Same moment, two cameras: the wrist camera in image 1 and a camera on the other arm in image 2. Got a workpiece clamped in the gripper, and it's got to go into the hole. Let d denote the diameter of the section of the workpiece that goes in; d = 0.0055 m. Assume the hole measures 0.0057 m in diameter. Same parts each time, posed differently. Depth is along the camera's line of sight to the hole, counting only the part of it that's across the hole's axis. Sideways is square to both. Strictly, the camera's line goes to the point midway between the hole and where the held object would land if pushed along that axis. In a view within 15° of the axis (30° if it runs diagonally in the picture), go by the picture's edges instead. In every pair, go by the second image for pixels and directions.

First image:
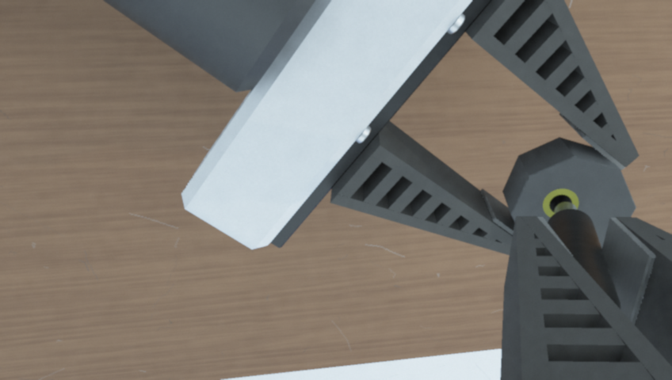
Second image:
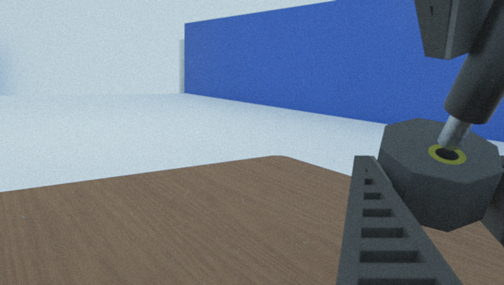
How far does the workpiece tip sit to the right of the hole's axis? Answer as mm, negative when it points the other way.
-1

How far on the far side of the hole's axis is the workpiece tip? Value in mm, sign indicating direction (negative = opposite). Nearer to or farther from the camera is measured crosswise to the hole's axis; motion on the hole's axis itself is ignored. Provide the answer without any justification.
1

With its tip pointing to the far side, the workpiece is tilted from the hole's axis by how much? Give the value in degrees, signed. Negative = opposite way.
4

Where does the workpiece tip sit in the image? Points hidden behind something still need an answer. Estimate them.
(447, 145)

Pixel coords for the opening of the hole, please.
(446, 154)

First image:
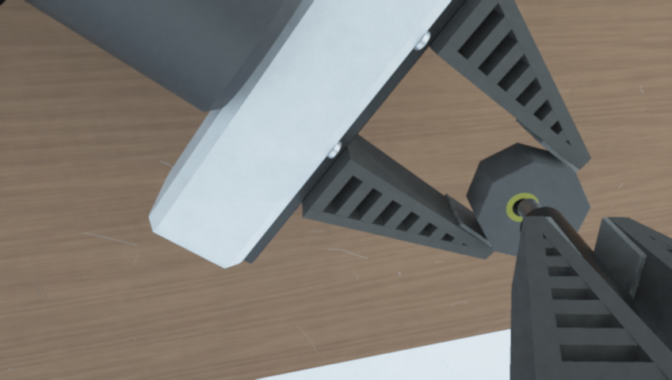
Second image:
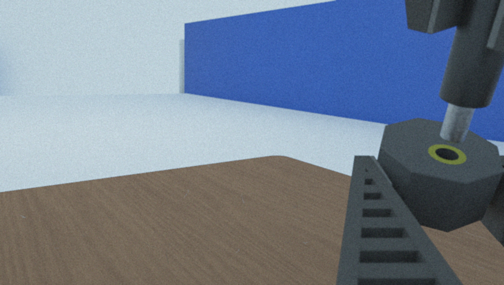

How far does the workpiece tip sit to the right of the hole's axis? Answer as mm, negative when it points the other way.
0

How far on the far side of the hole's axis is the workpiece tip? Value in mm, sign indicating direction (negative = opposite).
-4

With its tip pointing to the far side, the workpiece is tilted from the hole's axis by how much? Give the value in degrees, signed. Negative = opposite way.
0

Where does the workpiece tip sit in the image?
(451, 139)

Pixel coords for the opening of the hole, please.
(446, 154)

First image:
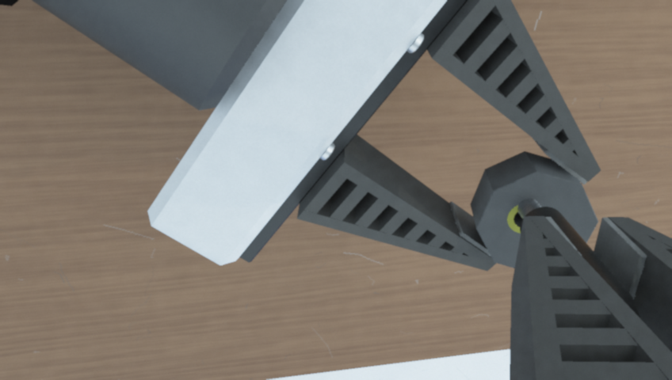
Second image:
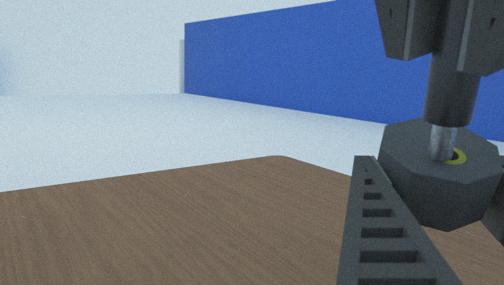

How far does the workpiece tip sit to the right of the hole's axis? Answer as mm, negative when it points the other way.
-1

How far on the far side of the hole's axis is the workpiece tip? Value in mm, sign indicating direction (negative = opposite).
-4

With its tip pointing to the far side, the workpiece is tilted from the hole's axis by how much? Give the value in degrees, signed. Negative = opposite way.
-3

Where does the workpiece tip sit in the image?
(439, 158)

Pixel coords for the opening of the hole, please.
(446, 154)

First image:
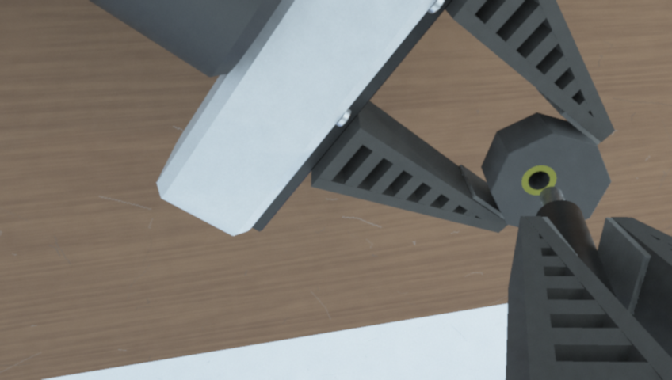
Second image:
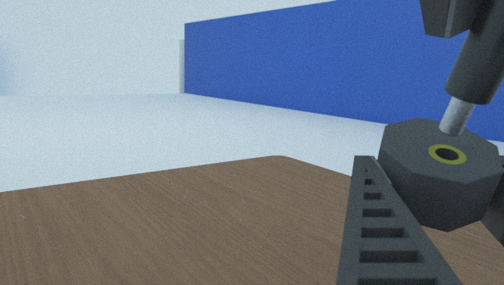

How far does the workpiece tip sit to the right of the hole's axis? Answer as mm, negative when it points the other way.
-1

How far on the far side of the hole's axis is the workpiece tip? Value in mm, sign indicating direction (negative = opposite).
2

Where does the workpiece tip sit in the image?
(448, 132)

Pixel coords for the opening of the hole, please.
(446, 154)

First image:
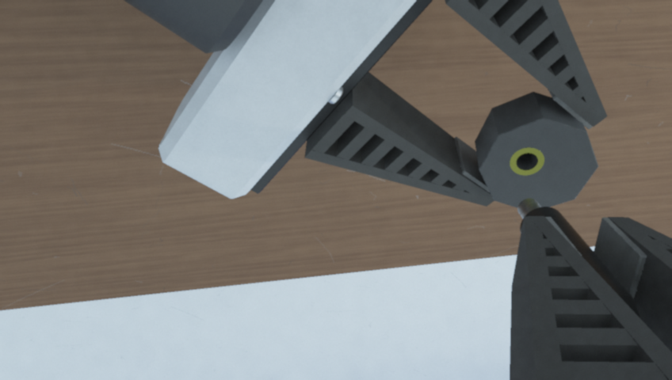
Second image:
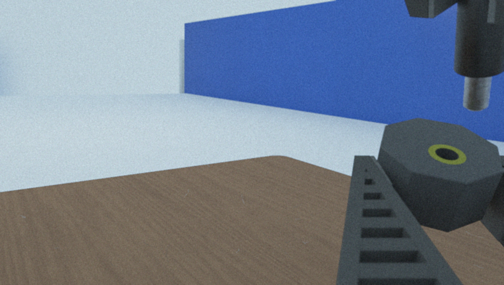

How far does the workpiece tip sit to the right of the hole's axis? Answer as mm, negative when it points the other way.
3

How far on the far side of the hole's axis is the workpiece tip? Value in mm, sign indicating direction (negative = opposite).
6

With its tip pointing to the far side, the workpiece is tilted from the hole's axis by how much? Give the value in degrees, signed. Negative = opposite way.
9

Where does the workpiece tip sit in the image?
(475, 107)

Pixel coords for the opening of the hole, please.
(446, 154)
